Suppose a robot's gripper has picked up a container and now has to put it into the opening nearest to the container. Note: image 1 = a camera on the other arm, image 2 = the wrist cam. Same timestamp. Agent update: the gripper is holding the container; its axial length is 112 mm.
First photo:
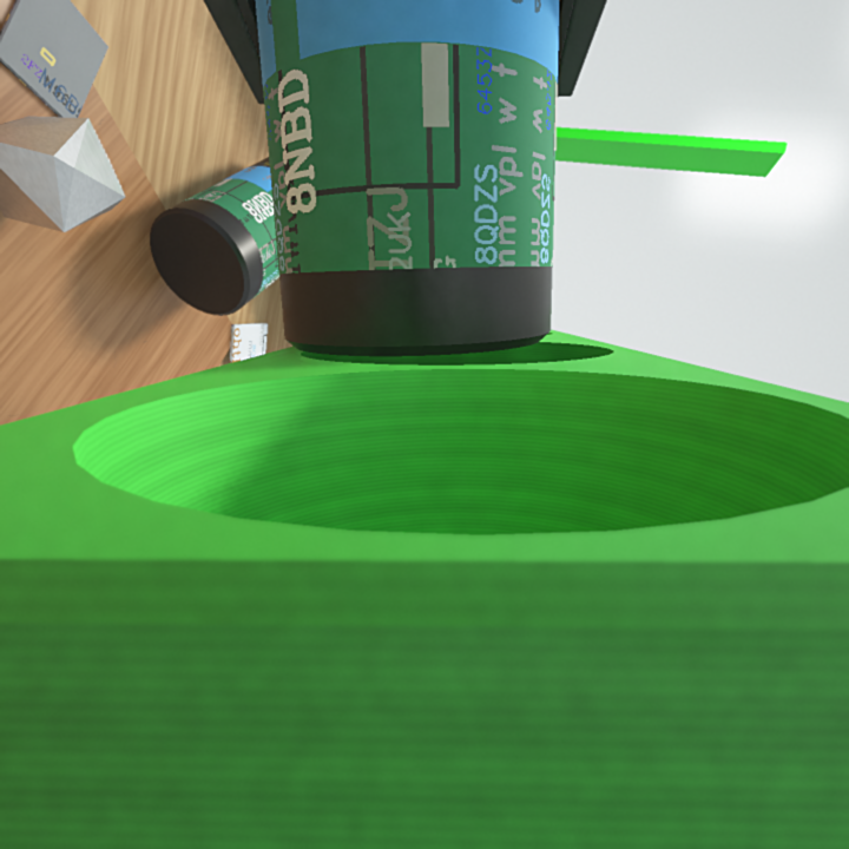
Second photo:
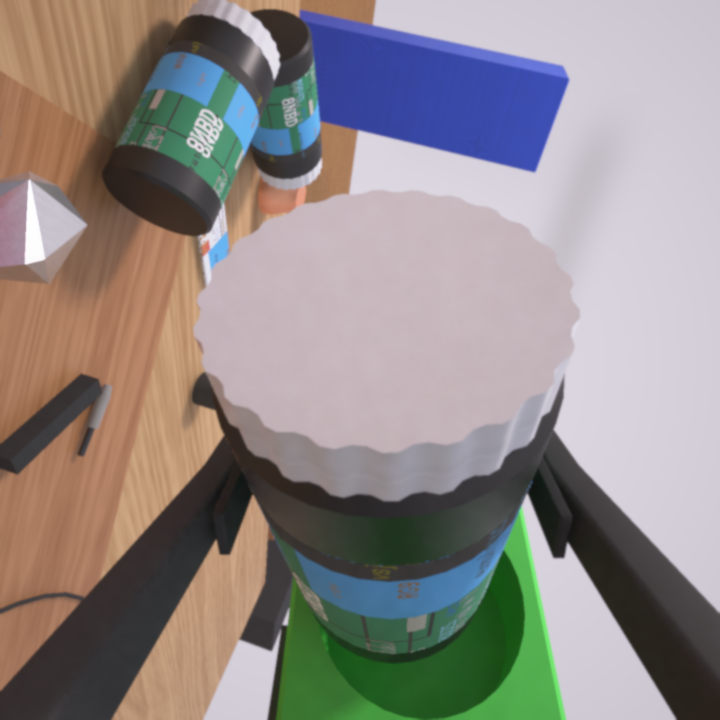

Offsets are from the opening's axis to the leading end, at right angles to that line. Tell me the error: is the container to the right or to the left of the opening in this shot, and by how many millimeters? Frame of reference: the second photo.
To the left, 8.9 millimeters
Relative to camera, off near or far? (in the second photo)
Far
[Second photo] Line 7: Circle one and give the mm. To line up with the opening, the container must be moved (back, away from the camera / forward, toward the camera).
Forward, toward the camera, 9.1 mm
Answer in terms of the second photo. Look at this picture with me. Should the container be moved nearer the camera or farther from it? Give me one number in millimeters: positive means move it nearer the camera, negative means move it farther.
+9.1 mm
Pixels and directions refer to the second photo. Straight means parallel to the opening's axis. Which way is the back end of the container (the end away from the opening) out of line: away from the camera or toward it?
Toward it
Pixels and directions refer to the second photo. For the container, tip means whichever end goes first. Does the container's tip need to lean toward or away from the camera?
It needs to lean toward the camera.
